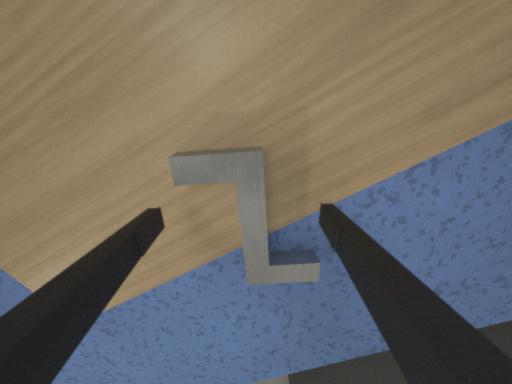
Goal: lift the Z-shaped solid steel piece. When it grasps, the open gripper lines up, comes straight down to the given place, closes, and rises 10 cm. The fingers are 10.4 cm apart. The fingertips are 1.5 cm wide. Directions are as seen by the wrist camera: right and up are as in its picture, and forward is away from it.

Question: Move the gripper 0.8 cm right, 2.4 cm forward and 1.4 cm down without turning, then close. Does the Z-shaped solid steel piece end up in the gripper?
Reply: No.

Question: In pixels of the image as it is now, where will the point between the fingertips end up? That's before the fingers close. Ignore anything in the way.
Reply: [254, 229]

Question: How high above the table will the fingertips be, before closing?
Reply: 2.2 cm

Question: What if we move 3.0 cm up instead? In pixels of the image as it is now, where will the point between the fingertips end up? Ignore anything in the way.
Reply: [241, 170]

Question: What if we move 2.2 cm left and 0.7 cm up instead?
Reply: [208, 203]
